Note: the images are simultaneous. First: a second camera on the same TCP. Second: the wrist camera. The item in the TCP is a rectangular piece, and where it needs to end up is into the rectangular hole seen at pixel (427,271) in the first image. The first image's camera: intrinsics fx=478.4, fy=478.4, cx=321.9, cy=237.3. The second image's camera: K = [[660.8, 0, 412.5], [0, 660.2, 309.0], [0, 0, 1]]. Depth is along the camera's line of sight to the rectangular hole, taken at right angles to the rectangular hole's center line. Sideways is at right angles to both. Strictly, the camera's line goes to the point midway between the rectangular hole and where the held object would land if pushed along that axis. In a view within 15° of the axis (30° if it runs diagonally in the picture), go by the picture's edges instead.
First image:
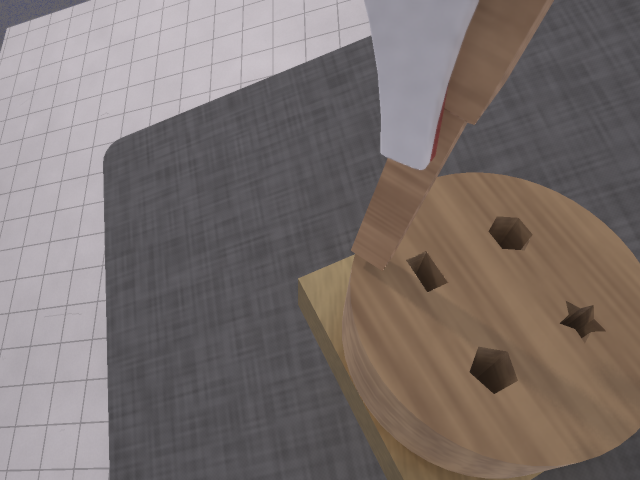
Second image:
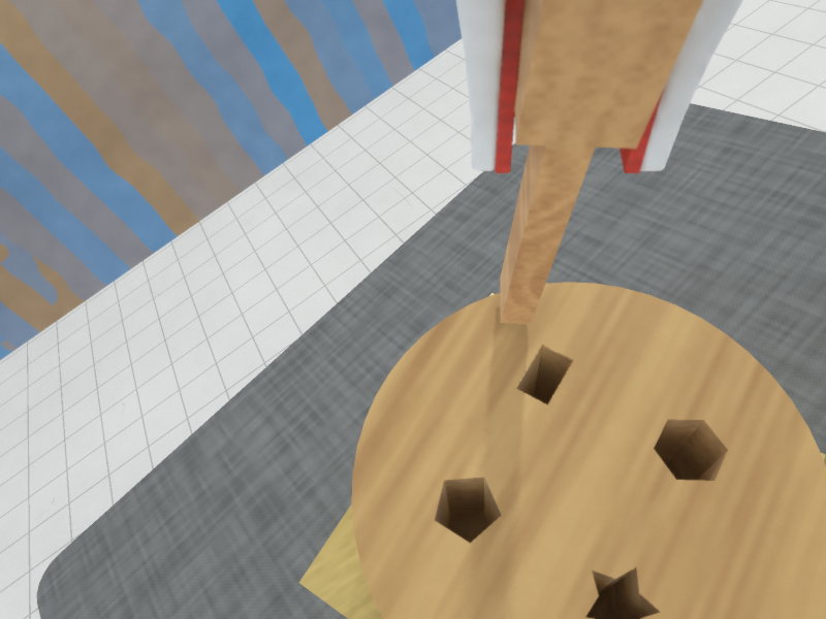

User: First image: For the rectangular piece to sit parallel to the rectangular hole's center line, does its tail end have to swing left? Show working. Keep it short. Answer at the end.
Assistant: Tip at (372, 253)
50 mm back along its center line: (456, 76)
If it were straight, that would be at (417, 77)
The difference has a component of 35.3 px right
At about 7.11 px/mm, that's 35.3 / 7.11 = 5.0 mm
Its tail end leans asin(5.0 / 50) = 6° that way, so its tip points left
Answer: yes

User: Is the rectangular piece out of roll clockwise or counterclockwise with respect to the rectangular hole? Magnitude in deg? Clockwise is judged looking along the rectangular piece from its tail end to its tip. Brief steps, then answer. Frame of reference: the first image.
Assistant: Across its tip, its midline runs from (356, 243) to (387, 263)
Matched to the rectangular hole, that would run from (363, 238) to (381, 268)
So it's rolled about 29° counterclockwise
Answer: 29° counterclockwise

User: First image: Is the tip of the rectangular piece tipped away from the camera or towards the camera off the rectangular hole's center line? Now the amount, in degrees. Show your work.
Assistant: Tip at (372, 253)
50 mm back along its center line: (456, 76)
If it were straight, that would be at (417, 77)
The difference has a component of 13.7 px away from the camera
At about 4.71 px/mm, that's 13.7 / 4.71 = 2.9 mm
Its tail end leans asin(2.9 / 50) = 3° that way, so its tip points towards the camera
Answer: 3° towards
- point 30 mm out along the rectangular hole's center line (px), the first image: (465, 193)
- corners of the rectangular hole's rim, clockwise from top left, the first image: (406, 260), (426, 251), (448, 282), (427, 292)
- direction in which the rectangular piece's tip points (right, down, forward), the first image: [-0.15, 0.53, 0.83]
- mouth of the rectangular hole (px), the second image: (545, 374)
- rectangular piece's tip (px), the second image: (515, 300)
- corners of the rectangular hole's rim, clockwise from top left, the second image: (542, 345), (573, 360), (547, 404), (516, 388)
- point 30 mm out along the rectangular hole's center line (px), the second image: (564, 276)
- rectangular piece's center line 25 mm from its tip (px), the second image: (537, 222)
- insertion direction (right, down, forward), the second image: [0.09, 0.49, 0.87]
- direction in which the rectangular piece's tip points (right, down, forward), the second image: [0.02, 0.41, 0.91]
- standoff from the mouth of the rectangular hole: 2.7 mm
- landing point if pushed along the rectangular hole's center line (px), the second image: (514, 308)
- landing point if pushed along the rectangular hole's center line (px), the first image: (370, 258)

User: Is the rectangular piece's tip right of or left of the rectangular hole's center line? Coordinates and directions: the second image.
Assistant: left

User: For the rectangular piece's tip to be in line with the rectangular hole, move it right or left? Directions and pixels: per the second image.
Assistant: right
